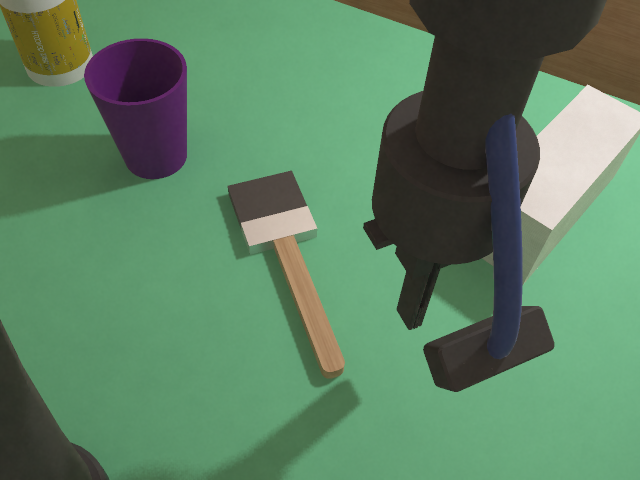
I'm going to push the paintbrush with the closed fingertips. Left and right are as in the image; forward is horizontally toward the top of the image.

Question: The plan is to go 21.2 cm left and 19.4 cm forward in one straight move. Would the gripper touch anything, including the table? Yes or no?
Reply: Yes
